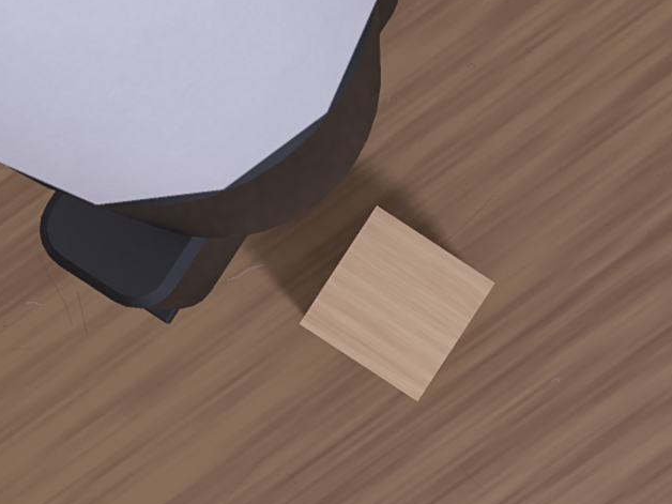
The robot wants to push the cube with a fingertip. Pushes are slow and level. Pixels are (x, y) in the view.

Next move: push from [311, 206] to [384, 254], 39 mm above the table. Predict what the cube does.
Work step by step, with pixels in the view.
In the view, it goes mostly right.
The center of mass is at [396, 303].
The push's line passes above the center of mass.
Pushing right, above the center of mass, turns it clockwise.
Answer: It slides, and turns clockwise by about 5° (seen from above).
